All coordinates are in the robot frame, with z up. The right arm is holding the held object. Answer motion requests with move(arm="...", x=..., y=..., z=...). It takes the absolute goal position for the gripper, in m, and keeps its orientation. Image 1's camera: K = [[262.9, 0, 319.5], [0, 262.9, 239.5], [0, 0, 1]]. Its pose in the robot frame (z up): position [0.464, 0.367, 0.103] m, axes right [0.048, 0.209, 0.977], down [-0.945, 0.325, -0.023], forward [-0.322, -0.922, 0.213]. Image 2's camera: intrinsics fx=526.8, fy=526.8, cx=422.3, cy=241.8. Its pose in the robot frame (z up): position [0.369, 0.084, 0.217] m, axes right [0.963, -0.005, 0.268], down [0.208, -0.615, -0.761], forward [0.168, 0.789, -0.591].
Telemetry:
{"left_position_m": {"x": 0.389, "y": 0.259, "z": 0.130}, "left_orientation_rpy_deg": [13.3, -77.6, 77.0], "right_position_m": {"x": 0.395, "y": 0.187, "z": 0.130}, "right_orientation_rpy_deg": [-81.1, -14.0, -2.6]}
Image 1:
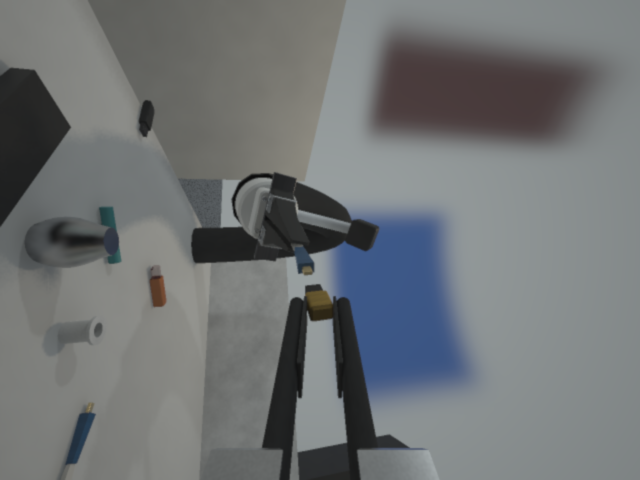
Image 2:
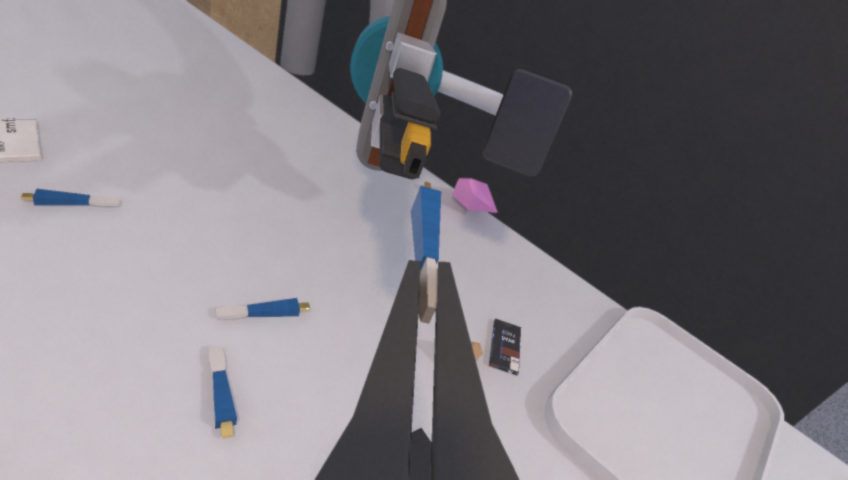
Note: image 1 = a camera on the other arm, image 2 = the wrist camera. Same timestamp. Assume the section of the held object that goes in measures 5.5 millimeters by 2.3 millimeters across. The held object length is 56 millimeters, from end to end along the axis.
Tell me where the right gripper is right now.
{"x": 0.395, "y": 0.187, "z": 0.130}

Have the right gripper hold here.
move(arm="right", x=0.395, y=0.187, z=0.130)

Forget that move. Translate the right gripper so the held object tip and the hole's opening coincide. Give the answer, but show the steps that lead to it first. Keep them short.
Now at {"x": 0.395, "y": 0.187, "z": 0.130}
Move by {"x": -0.004, "y": 0.012, "z": 0.001}
x: 0.395 - 0.004 = 0.391
y: 0.187 + 0.012 = 0.199
z: 0.130 + 0.001 = 0.131
Answer: move(arm="right", x=0.391, y=0.199, z=0.131)
